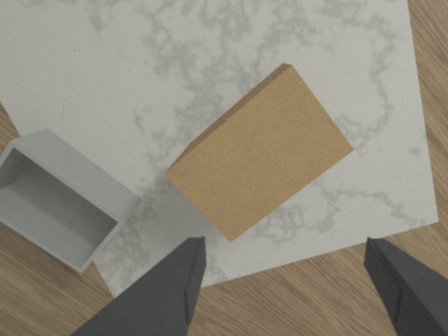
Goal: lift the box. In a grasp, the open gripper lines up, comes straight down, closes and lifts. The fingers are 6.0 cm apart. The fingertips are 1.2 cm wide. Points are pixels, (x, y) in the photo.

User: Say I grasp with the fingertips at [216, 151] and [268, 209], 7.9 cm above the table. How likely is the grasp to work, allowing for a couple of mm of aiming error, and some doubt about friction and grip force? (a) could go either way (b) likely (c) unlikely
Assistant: c
